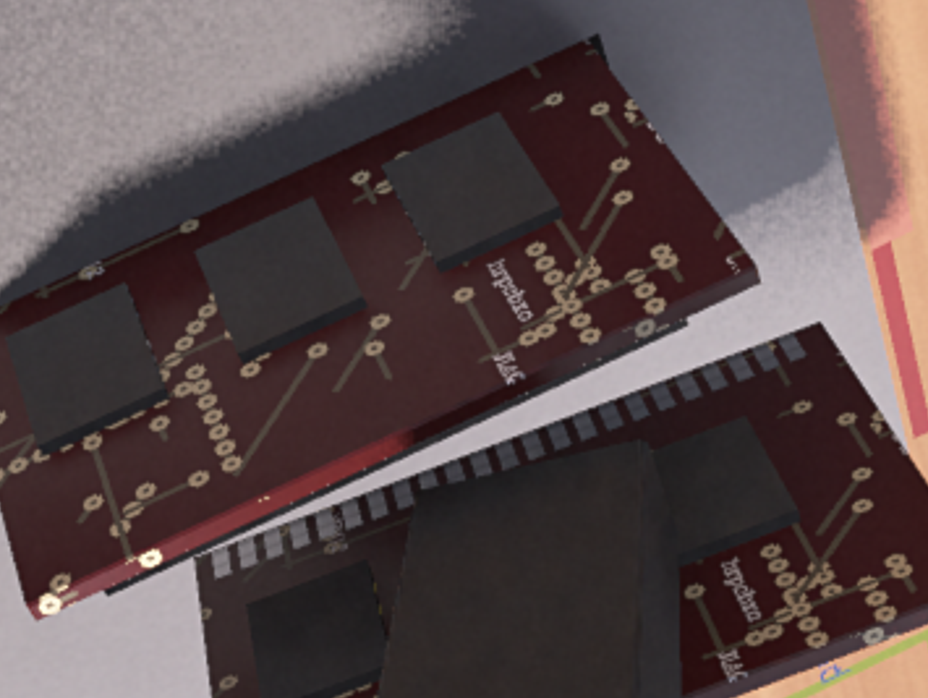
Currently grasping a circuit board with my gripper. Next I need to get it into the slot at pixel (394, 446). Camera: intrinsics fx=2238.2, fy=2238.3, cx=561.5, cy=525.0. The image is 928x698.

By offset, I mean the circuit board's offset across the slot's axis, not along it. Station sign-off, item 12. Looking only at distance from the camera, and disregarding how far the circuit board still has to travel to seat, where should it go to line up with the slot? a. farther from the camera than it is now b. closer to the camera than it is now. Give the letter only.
a
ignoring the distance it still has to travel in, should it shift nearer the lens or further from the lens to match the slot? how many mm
further from the lens, 4.4 mm
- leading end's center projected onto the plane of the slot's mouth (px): (464, 362)
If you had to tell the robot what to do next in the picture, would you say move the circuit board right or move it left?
I'd say move it left.
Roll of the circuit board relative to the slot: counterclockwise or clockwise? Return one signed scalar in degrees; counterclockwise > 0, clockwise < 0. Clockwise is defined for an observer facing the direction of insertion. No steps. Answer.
-1
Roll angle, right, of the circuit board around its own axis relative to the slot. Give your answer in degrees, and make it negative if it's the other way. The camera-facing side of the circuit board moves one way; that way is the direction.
+1
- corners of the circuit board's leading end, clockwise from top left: (199, 553), (813, 322), (818, 340), (208, 570)
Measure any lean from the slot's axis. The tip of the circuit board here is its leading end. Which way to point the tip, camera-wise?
Toward the camera.
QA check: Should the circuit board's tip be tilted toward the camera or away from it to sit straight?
The tip should be tilted 11° toward the camera.
